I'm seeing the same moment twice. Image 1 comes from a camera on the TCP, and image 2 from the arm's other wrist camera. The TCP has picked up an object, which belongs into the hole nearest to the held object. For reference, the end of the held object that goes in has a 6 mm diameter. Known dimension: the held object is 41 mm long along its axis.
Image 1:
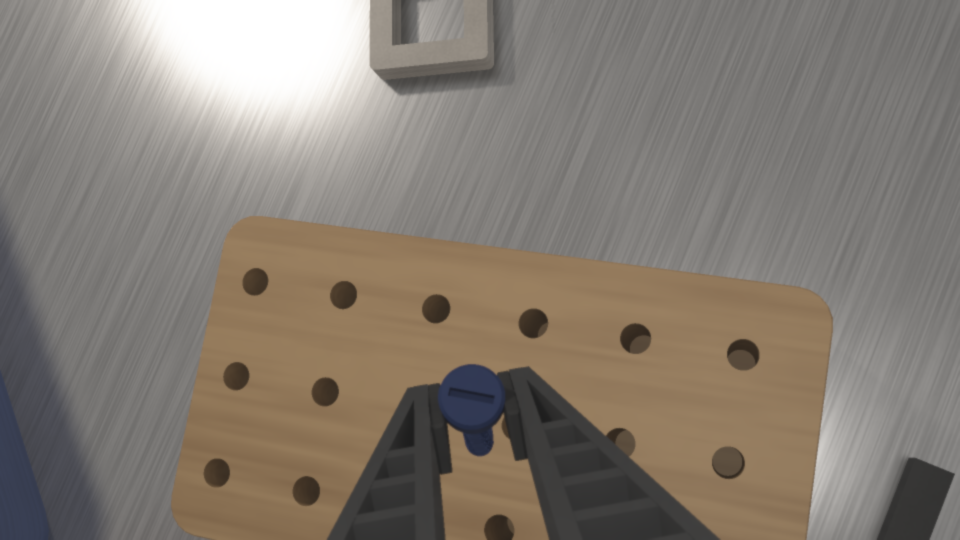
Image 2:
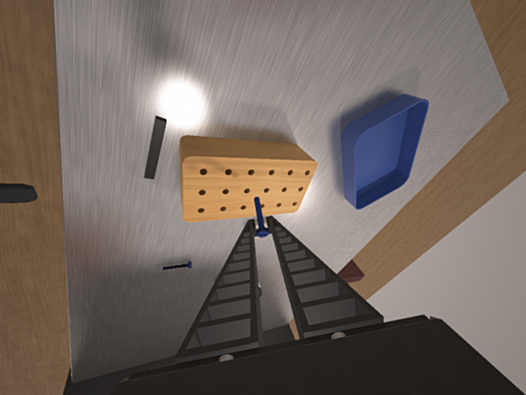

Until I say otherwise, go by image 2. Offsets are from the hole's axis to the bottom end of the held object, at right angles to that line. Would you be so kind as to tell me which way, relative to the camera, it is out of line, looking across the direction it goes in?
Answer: Toward the camera
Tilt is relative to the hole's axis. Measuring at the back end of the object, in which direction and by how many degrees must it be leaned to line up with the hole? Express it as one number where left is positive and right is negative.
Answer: -14°
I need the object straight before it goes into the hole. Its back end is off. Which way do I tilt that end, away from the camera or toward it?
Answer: Toward the camera.
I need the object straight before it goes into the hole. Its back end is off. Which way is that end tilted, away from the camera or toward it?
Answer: Away from the camera.
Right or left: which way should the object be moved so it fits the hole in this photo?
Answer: left
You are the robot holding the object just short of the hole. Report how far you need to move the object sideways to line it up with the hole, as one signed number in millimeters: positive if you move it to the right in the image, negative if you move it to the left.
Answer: -5.3 mm
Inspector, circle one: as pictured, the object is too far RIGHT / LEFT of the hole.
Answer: Right
